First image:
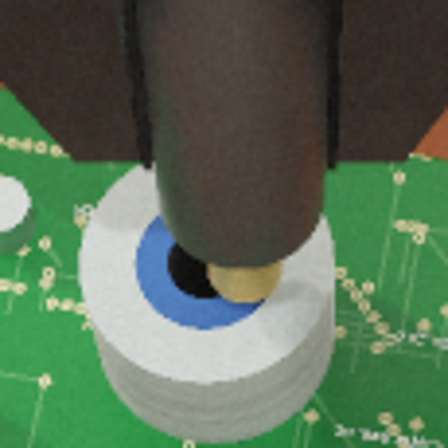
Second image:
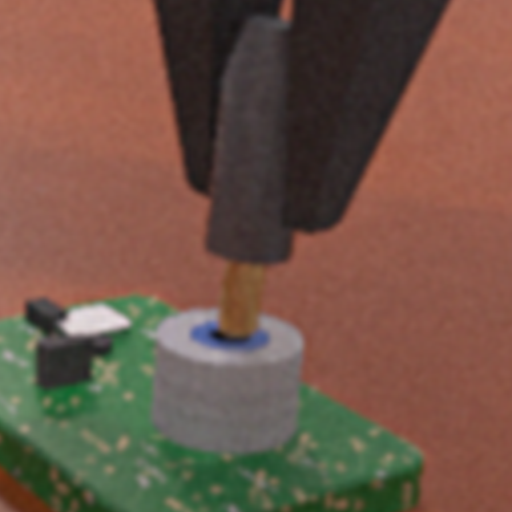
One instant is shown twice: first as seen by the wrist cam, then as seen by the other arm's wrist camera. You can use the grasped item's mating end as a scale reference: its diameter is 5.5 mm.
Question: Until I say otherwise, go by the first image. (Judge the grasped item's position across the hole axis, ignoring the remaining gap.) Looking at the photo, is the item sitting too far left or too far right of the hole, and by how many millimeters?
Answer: Too far right, 2.8 mm
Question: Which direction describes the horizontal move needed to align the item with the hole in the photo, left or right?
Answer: Left
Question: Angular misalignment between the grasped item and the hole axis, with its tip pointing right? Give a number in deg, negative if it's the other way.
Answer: -2
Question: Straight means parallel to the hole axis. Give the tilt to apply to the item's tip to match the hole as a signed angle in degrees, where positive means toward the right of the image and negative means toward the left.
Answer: +2°
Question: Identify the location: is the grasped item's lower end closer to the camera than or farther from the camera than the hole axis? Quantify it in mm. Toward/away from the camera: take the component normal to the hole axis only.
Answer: Closer, 2.4 mm
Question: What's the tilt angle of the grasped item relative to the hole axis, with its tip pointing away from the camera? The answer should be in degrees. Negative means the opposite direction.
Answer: -3
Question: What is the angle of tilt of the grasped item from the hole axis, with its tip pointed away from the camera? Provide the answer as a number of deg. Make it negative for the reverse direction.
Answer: -3
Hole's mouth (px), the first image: (206, 262)
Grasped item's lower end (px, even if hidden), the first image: (245, 275)
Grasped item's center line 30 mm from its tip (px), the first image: (234, 22)
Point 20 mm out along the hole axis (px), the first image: (187, 123)
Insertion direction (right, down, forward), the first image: [0.02, 0.23, 0.97]
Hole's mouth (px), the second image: (229, 336)
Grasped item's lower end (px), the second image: (237, 332)
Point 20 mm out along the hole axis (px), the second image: (240, 190)
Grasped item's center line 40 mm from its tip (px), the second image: (277, 30)
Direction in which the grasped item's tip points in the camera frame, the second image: [-0.13, 0.98, 0.17]
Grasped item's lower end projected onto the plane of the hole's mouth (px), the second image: (236, 346)
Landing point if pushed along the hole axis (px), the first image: (246, 286)
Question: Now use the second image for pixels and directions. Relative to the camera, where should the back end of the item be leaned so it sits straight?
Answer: Toward the camera
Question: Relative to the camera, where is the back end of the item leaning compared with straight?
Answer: Away from the camera
